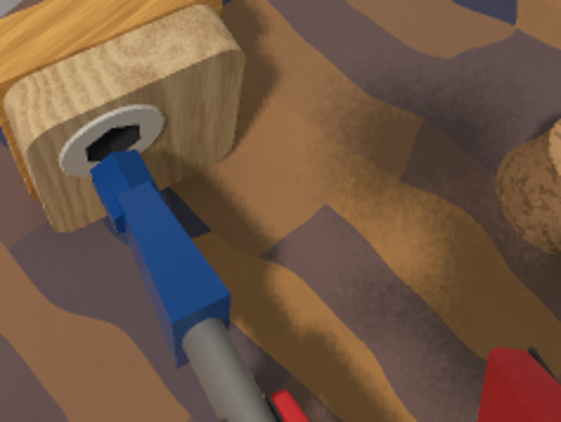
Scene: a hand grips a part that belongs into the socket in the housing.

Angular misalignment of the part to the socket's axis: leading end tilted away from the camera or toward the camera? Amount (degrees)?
away, 4.7°
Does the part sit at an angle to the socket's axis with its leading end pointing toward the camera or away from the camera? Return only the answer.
away
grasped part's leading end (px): (114, 166)
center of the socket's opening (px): (113, 143)
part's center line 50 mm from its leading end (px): (186, 304)
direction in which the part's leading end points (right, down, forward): [-0.43, -0.73, 0.54]
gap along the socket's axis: 7.6 mm
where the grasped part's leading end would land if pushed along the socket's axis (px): (104, 147)
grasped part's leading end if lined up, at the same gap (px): (123, 162)
